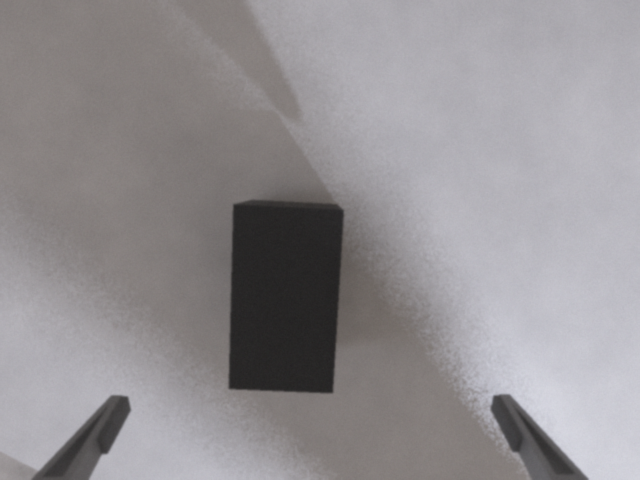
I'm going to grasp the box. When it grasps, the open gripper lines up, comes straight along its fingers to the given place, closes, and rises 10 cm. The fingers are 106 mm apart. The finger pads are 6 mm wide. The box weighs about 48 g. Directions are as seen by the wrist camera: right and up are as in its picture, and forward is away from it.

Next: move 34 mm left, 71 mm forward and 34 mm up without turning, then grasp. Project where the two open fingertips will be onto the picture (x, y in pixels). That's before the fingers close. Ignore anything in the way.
(127, 269) and (355, 270)

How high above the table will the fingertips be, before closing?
32 mm

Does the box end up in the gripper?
Yes

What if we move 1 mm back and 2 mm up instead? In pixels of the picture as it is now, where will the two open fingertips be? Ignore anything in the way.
(129, 395) and (492, 394)
